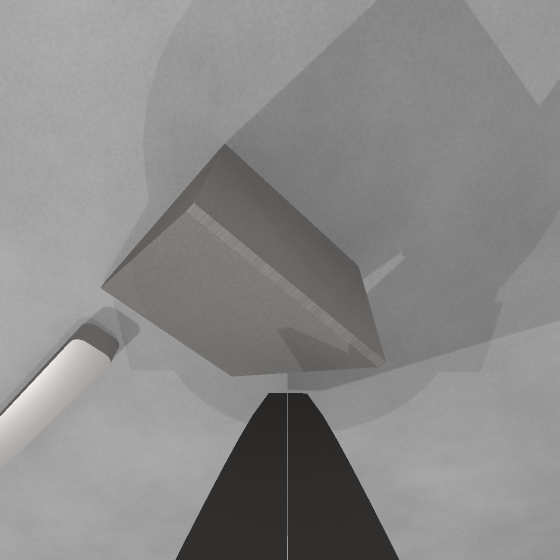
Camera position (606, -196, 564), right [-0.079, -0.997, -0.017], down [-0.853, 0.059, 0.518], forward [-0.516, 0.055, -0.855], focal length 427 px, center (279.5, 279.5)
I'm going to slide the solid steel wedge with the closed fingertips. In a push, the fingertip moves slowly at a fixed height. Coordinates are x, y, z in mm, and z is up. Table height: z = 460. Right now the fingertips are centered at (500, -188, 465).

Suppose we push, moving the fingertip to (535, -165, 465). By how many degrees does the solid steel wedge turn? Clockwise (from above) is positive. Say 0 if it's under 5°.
35
